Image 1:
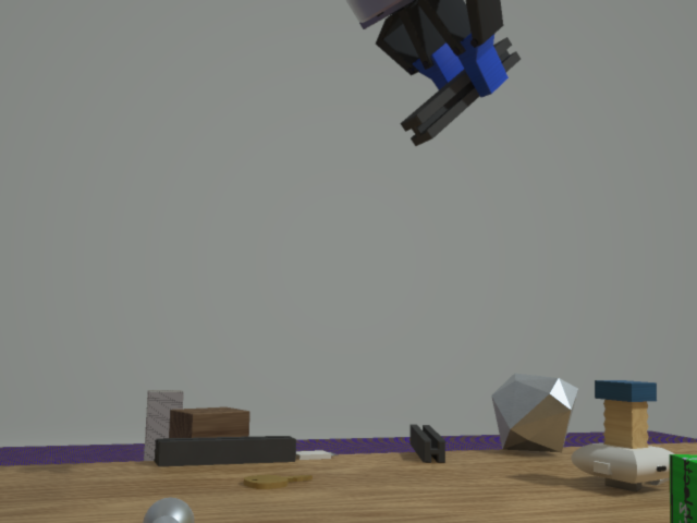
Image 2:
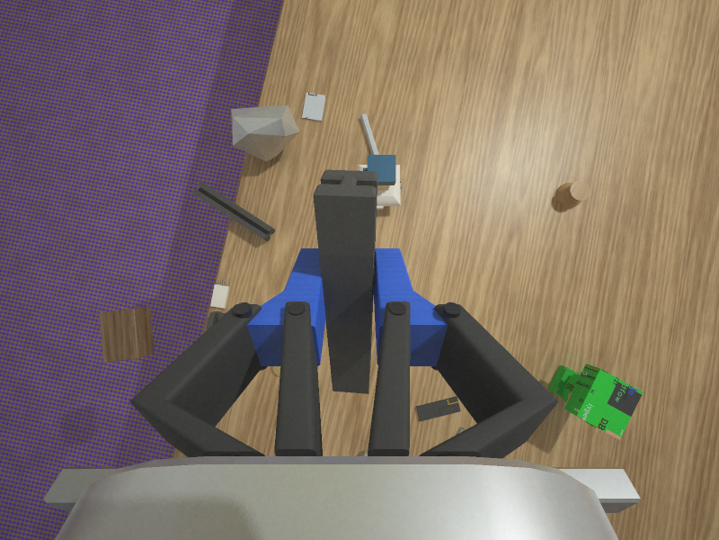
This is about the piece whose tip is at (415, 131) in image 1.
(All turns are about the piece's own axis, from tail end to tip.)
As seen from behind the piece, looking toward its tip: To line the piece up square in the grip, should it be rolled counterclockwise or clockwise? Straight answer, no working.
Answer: Counterclockwise
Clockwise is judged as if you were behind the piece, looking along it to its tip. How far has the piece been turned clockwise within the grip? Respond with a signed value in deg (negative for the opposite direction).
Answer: 5.0
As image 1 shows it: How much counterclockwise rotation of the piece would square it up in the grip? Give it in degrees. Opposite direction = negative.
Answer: -5.0
